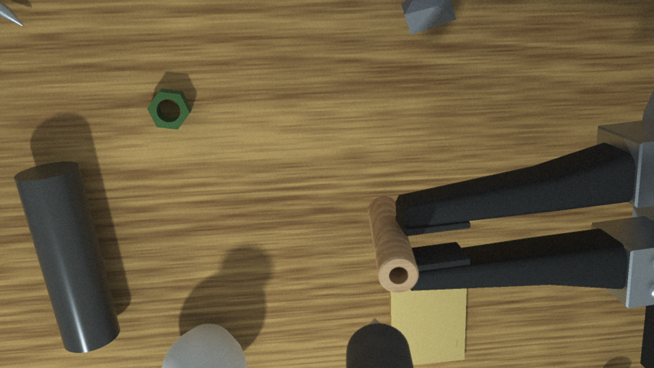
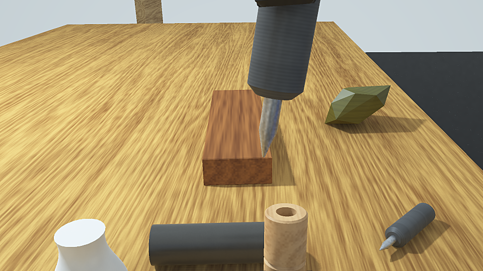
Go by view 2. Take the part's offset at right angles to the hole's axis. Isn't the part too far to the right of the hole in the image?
No
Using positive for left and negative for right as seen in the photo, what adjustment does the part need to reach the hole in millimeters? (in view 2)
-5.3 mm
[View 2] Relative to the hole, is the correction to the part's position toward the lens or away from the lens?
Toward the lens
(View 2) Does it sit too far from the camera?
Yes.
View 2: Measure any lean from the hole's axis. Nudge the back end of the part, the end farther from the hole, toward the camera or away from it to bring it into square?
Toward the camera
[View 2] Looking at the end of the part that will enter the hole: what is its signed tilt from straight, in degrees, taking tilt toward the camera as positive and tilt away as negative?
2°
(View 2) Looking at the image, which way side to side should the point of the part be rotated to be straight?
Right
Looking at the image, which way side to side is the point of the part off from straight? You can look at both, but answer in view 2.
Left
